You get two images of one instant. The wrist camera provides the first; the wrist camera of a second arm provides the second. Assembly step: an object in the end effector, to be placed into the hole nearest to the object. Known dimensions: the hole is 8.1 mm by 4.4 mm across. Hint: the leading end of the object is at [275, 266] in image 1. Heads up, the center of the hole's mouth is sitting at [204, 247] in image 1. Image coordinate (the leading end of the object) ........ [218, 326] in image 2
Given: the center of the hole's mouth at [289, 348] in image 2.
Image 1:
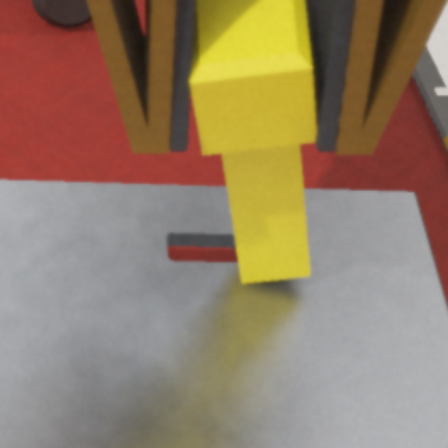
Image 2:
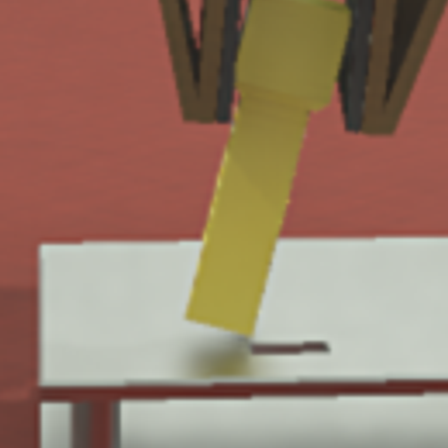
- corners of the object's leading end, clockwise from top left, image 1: [240, 257], [308, 250], [310, 276], [241, 283]
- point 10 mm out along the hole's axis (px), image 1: [218, 176]
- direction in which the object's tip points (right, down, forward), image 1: [0.18, 0.52, 0.83]
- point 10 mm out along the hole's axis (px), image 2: [290, 251]
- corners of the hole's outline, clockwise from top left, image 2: [247, 343], [327, 341], [332, 353], [251, 355]
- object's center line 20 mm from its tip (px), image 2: [266, 135]
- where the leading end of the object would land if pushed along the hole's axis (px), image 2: [218, 339]
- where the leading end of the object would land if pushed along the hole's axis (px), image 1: [273, 275]
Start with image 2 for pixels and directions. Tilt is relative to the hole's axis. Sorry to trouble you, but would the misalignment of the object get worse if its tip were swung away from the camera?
No
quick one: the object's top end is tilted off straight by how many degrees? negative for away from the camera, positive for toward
-9.6°
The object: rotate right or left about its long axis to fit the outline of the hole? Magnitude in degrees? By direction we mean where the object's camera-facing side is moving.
2.9° right
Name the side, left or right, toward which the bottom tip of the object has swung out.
left
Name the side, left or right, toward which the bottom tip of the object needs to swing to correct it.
right
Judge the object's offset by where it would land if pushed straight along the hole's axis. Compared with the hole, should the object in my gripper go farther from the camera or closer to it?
It should go closer to the camera.
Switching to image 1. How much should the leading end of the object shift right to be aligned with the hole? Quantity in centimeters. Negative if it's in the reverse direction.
-0.8
